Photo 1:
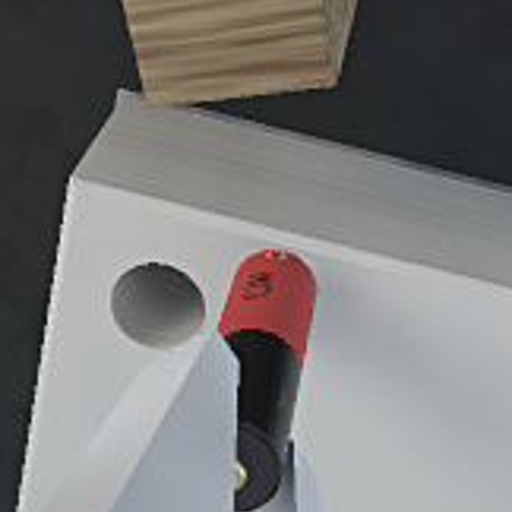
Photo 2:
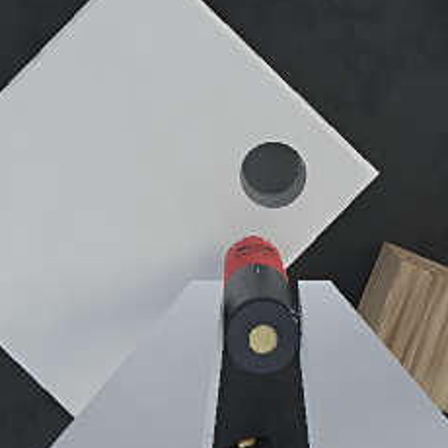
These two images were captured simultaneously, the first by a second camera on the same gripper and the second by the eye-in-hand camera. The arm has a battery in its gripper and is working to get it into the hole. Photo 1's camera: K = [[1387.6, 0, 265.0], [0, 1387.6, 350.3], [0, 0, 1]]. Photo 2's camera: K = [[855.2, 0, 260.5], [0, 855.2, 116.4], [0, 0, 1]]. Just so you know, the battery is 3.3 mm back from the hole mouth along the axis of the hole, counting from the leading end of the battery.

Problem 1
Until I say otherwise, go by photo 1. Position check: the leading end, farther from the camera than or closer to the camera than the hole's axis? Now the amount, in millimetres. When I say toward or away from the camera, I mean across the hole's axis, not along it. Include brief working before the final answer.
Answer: Leading end at [275, 287], hole at [157, 306]
Gap along the axis ≈ 3.3 mm
Pushed straight in, it lands at [278, 276]
Its miss has a component of 68.3 px closer to the camera
Scale that way ≈ 6.98 px/mm
Offset = 68.3 / 6.98 = 9.8 mm
So: Closer, 9.8 mm
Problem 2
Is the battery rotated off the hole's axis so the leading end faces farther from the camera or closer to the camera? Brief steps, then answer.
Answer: If it were straight, the battery would be seen about 27° from end-on
It's seen about 24° from end-on
Its tail end leans 27 - 24 = 3° closer to the camera, so its leading end points farther from the camera
So: Farther
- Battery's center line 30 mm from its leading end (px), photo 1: [245, 401]
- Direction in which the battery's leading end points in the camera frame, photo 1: [0.11, -0.43, 0.89]
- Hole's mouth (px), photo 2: [273, 175]
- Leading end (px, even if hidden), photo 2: [252, 264]
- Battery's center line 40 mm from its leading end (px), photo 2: [261, 328]
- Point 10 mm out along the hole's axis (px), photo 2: [274, 179]
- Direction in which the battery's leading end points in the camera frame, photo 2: [-0.04, -0.04, 1.00]
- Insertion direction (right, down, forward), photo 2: [0.00, -0.01, 1.00]
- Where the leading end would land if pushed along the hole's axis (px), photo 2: [252, 261]
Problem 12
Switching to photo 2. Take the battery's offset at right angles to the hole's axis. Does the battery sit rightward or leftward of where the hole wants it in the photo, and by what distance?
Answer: Leftward, 3.7 mm
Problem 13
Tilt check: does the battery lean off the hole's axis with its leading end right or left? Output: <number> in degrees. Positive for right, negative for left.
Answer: -2
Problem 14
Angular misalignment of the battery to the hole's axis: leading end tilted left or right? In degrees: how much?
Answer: Left, 2°
